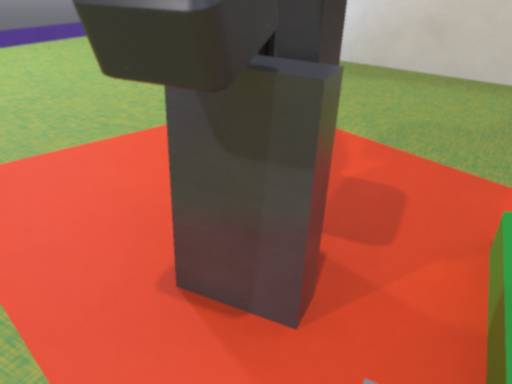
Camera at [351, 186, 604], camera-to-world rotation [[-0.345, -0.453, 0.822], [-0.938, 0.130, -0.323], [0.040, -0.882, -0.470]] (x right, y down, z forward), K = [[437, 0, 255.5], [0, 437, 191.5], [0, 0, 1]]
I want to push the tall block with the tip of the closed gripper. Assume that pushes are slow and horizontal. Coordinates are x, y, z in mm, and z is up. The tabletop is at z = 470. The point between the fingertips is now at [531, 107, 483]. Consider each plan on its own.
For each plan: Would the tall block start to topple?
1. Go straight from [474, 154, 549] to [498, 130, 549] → Yes.
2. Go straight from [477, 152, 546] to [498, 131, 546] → Yes.
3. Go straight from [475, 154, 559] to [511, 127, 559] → Yes.
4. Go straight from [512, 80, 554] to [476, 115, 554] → Yes.
